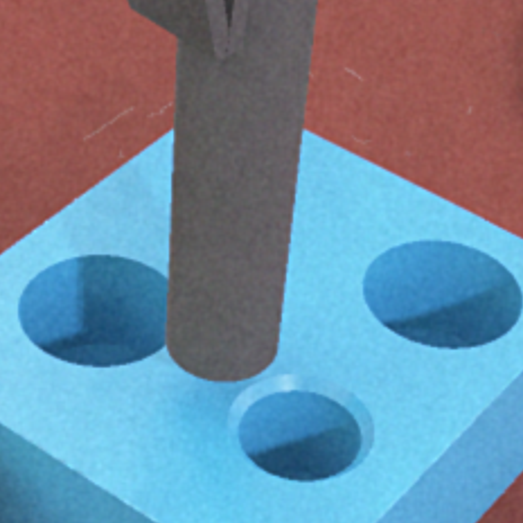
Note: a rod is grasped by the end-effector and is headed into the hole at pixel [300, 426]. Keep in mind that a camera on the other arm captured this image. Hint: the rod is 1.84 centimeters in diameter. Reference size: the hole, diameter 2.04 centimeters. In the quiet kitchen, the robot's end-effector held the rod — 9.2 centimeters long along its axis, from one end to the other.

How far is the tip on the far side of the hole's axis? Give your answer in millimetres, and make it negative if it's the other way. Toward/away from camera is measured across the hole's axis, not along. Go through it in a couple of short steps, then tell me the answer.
Tip at (222, 342), hole at (300, 426)
Gap along the axis ≈ 8.6 mm
Pushed straight in, it lands at (219, 380)
Its miss has a component of 38.0 px away from the camera
Scale that way ≈ 4.35 px/mm
Offset = 38.0 / 4.35 = 8.7 mm
Answer: 8.7
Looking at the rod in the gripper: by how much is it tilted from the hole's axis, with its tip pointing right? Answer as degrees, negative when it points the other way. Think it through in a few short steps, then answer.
Tip at (222, 342)
50 mm back along its center line: (242, 76)
If it were straight, that would be at (242, 76)
The difference has a component of 0.0 px right
At about 7.25 px/mm, that's 0.0 / 7.25 = 0.0 mm
Its tail end leans asin(0.0 / 50) = 0° that way
Answer: 0
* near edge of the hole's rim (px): (297, 472)
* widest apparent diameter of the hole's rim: 124 px
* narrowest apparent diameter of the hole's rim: 90 px
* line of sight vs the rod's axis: 47°
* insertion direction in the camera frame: [-0.04, 0.63, 0.78]
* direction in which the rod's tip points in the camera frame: [-0.04, 0.63, 0.78]
